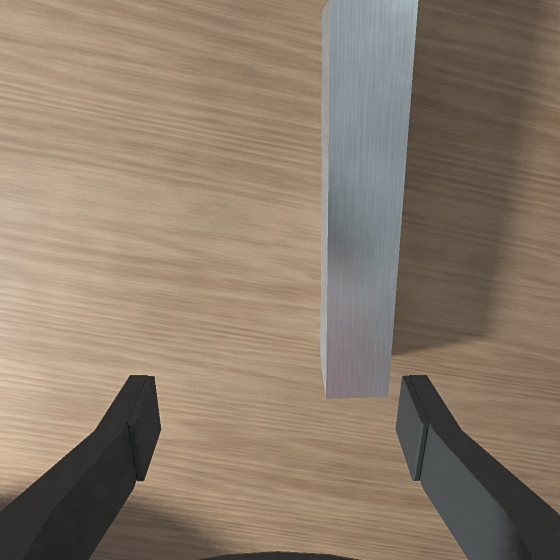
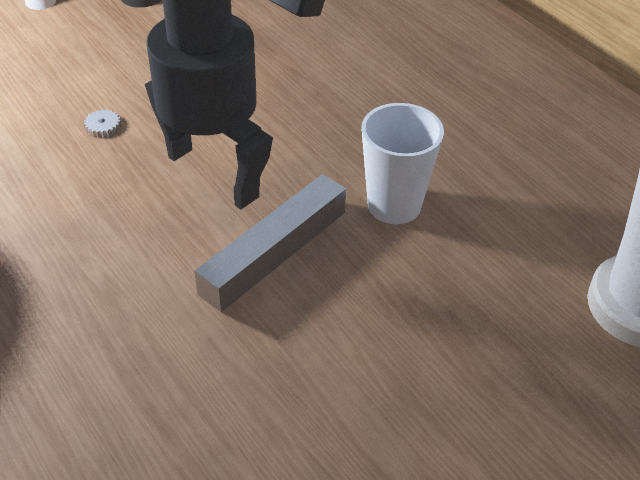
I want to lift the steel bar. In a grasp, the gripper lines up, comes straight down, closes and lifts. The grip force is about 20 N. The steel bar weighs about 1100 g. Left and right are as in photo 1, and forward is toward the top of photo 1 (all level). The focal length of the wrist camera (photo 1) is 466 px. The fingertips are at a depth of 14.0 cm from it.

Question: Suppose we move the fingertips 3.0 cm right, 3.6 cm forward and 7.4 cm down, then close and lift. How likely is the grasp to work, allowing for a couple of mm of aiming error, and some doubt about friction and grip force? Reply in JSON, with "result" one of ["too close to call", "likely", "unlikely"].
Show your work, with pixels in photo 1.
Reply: Open fingertips: (264, 217) and (438, 217)
Their height above the table: 1.7 cm
Way in: clear.
The fingers overlap it by 1.4 cm from their tips.
Width at the pads: 2.8 cm
Once gripped, the pads press on it head-on.
Weight: about 1100 g
Center of mass: (358, 221), 0.2 cm horizontally from the middle of where it's gripped
The pads can hold that.
Answer: {"result": "likely"}
